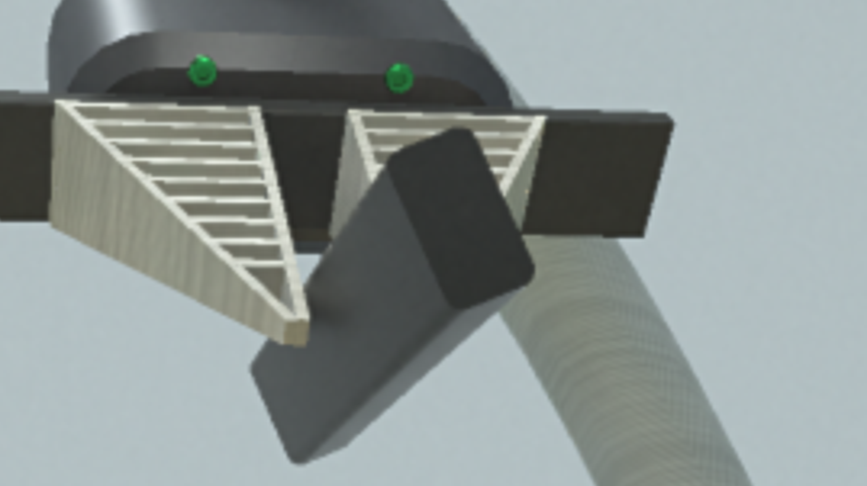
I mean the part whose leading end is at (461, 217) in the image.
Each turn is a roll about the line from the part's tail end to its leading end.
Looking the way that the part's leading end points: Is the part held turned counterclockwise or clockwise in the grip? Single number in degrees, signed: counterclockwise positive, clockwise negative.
-23
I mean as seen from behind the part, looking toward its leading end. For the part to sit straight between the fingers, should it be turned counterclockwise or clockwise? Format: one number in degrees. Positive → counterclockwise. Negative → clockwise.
23
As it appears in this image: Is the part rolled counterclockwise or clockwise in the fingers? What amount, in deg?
counterclockwise, 23°
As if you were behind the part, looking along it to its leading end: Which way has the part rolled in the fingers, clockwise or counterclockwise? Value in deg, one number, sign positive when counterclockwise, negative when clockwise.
-23
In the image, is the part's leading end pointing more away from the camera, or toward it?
toward
